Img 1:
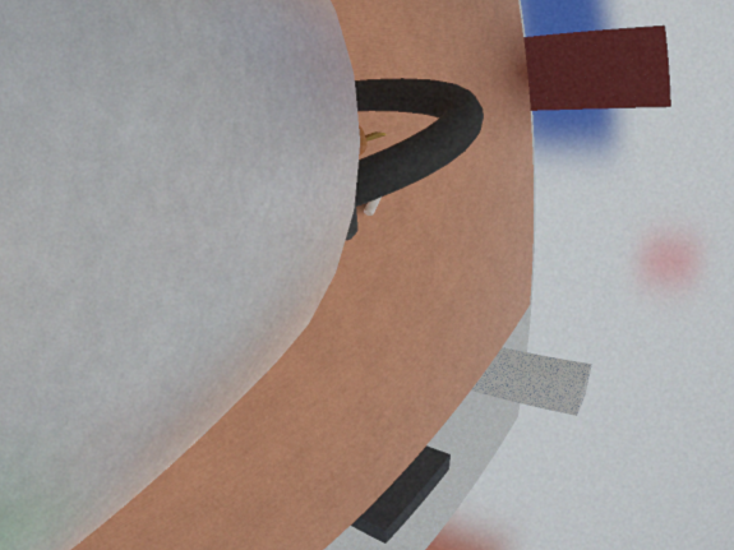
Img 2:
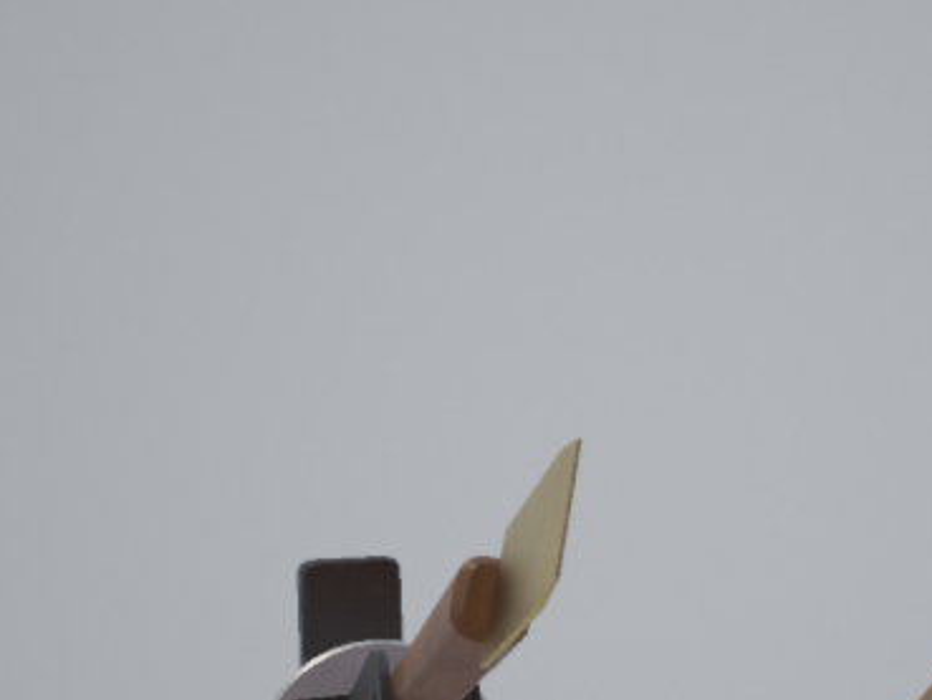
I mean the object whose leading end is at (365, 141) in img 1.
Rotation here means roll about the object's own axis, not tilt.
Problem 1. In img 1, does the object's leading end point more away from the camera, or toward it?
away
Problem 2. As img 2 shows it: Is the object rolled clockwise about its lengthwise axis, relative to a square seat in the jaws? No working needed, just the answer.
yes
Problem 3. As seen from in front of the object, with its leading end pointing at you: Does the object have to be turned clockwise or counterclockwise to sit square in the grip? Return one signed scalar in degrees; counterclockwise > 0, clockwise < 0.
+17
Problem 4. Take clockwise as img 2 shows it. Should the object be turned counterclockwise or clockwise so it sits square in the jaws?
counterclockwise
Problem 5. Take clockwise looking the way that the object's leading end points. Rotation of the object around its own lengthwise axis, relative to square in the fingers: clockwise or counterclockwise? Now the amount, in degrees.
counterclockwise, 17°
